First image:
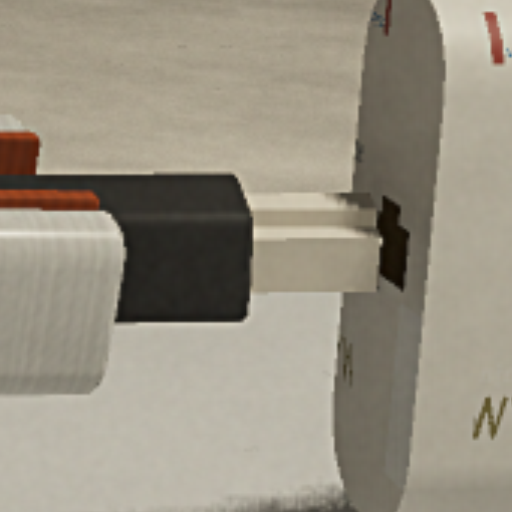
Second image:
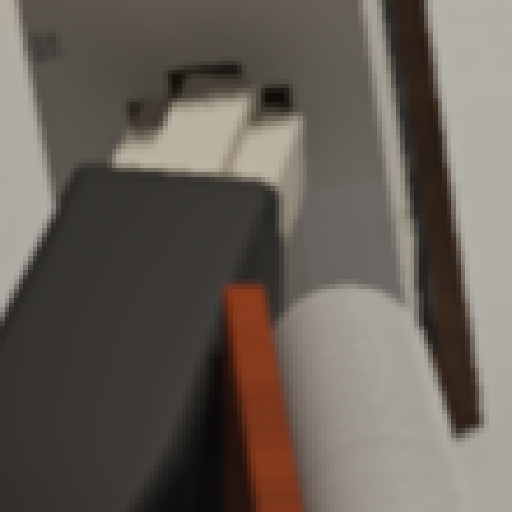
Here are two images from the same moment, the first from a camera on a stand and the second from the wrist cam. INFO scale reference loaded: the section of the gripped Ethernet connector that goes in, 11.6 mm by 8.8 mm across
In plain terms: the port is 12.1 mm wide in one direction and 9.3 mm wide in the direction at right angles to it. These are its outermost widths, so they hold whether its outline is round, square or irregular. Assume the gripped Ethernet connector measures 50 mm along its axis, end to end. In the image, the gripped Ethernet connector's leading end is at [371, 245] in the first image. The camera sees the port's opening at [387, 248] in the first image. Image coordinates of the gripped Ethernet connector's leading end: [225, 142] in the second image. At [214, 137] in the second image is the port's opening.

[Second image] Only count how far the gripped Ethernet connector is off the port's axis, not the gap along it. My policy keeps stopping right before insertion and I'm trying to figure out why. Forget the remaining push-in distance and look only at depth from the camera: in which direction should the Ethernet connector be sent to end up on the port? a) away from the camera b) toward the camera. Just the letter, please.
a
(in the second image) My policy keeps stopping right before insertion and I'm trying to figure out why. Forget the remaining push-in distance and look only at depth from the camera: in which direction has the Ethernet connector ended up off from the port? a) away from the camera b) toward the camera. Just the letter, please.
b
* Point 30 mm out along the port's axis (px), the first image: [138, 248]
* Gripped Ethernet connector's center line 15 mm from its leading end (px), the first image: [242, 246]
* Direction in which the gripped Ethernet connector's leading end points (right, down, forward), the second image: [0.23, -0.36, 0.91]
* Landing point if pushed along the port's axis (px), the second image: [227, 127]
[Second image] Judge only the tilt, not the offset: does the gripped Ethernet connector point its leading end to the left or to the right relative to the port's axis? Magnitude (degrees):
8.3° right
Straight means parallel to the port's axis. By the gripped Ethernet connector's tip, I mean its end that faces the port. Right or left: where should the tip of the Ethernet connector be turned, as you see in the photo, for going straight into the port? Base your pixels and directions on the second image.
left
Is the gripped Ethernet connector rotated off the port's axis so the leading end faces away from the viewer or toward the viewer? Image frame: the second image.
Toward
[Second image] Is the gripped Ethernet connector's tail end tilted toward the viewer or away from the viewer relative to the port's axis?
Away
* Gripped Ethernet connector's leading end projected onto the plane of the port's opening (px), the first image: [391, 245]
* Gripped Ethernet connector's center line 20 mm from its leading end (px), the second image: [162, 293]
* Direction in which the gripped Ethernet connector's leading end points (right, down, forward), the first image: [1.00, -0.01, 0.09]
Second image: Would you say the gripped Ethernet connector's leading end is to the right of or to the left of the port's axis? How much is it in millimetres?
0.8 mm right
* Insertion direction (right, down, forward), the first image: [0.97, 0.01, 0.26]
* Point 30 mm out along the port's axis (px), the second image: [188, 345]
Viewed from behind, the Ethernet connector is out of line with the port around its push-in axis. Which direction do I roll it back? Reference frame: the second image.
Counterclockwise
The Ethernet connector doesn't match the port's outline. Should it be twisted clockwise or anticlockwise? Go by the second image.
anticlockwise
